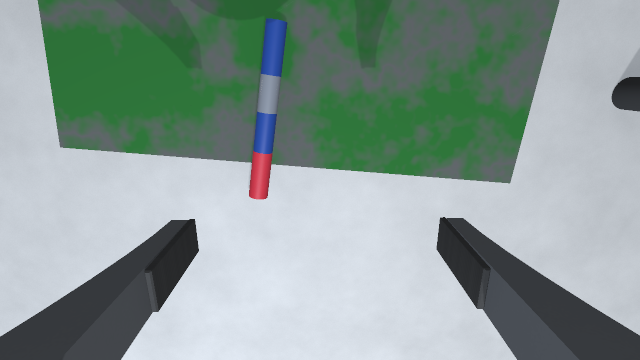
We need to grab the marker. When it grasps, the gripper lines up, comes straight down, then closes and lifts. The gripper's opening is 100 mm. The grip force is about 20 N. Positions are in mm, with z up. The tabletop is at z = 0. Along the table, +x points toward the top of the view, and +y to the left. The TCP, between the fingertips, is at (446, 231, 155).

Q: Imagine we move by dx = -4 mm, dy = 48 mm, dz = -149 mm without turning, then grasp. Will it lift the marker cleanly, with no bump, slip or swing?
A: Yes.

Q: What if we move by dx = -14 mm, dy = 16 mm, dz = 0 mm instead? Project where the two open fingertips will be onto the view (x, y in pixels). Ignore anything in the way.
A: (163, 265) and (397, 263)

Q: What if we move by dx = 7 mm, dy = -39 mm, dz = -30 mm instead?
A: (294, 192) and (495, 191)

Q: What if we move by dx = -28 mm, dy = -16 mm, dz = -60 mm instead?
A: (261, 230) and (424, 229)
